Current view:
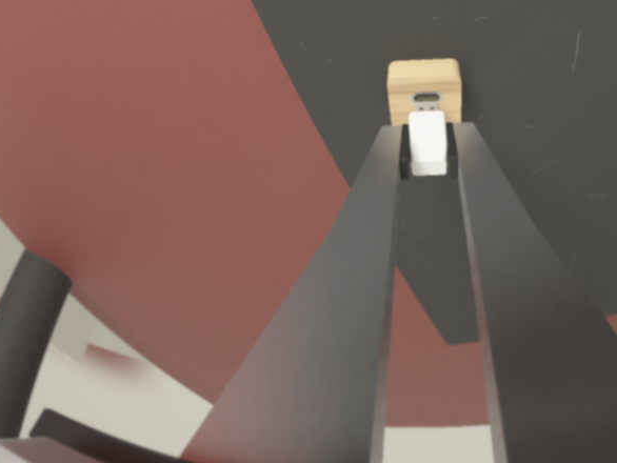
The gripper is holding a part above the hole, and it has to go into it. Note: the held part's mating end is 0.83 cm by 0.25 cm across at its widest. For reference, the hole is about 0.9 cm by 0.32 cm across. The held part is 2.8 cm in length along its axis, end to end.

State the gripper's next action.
It's lined up and straight, so slide it straight in.
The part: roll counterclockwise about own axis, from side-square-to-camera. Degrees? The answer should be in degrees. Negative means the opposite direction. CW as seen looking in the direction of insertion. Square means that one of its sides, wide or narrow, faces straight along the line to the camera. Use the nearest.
0.0
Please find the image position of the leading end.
(426, 104)
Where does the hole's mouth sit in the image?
(426, 97)
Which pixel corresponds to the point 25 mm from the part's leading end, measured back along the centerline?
(428, 160)
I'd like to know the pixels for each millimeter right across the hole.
3.0
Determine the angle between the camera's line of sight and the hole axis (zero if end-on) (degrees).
39.5°
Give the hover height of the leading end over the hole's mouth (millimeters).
3.5 mm
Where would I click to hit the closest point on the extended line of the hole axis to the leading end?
(427, 104)
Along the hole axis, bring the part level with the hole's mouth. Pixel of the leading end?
(426, 98)
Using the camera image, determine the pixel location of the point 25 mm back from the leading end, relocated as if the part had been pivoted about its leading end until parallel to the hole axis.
(428, 160)
